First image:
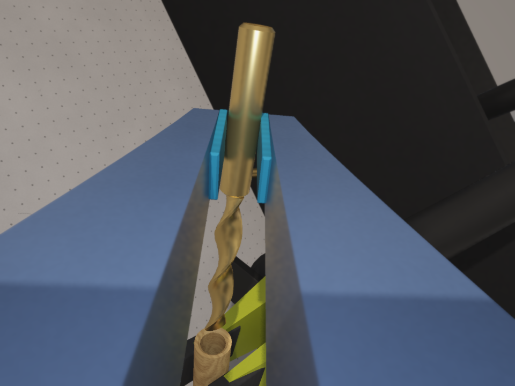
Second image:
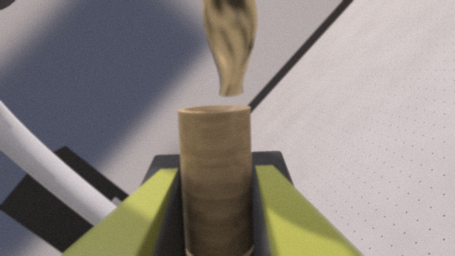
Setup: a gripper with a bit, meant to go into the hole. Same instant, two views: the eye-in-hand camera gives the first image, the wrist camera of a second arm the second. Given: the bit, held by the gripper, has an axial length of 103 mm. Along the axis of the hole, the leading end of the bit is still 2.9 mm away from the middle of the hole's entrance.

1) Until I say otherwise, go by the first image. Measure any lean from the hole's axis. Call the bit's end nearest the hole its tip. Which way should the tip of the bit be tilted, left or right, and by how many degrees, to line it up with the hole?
Right, 3 degrees

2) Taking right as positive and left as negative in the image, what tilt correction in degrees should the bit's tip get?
3°

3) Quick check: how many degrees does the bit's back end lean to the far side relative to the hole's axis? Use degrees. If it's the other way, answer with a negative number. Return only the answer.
4

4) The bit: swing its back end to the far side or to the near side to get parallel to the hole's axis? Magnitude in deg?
near side, 4 deg

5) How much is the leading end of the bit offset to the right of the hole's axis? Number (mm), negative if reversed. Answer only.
0.4

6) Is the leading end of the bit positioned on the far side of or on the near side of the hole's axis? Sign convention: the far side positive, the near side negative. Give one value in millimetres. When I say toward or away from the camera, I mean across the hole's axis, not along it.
4.9

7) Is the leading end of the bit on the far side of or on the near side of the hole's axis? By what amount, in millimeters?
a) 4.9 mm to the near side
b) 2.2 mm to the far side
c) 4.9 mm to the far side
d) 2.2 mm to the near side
c

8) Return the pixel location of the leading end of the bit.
[215, 325]

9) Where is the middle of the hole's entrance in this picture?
[213, 341]

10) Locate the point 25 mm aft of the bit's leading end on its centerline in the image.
[222, 273]

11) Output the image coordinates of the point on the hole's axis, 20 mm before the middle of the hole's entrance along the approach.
[215, 303]

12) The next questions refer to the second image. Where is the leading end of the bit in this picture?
[231, 93]

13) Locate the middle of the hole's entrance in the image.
[214, 108]

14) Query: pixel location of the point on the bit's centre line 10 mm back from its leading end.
[230, 32]

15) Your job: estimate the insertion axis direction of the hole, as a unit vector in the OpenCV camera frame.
[0.04, 0.99, 0.16]

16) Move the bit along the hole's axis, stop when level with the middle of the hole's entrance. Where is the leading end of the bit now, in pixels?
[232, 109]

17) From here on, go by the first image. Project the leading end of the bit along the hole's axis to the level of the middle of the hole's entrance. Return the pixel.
[215, 330]

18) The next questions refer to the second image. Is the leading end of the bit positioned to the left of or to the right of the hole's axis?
right

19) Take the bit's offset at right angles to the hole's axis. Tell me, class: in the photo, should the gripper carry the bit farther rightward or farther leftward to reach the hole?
It should carry it farther leftward.
